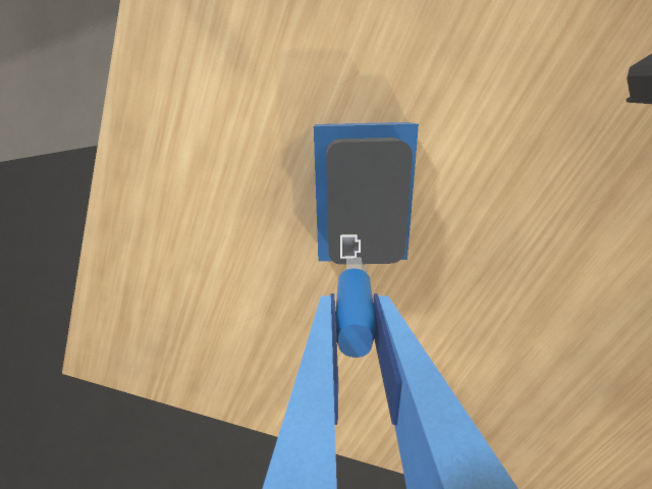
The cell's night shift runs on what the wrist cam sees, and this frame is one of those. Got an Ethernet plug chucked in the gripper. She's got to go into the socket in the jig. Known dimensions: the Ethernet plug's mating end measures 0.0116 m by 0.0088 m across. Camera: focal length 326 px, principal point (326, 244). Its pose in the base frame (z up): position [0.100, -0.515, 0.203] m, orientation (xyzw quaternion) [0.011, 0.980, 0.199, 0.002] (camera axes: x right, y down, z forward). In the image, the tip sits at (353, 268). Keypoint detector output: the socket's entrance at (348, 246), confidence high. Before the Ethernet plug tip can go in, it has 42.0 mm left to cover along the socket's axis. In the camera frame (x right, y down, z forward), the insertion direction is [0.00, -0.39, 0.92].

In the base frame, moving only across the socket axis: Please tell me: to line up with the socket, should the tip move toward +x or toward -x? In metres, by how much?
-x, 0.0005 m
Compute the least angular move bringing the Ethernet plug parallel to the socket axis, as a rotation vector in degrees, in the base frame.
[-1, -4, 0]
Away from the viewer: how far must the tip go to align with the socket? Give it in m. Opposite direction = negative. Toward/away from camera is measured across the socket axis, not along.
+0.0073
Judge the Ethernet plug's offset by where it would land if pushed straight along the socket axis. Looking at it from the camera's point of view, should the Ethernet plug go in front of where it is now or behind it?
behind
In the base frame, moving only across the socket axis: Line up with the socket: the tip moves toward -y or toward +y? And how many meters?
+y, 0.0073 m
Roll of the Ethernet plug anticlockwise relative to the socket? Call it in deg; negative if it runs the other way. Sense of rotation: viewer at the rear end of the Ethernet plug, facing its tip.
-1
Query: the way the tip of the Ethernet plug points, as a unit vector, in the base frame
[-0.07, 0.02, -1.00]
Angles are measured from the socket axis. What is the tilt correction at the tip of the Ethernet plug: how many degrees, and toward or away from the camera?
2° toward the camera
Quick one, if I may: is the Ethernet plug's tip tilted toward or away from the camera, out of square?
Away
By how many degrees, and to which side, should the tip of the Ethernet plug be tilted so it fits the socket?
4° to the left
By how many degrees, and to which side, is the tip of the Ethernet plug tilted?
4° to the right
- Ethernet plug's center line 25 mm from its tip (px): (354, 298)
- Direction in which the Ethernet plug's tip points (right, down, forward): [0.07, -0.37, 0.93]
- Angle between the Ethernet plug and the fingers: 4°
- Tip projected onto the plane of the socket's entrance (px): (347, 234)
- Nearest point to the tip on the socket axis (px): (354, 283)
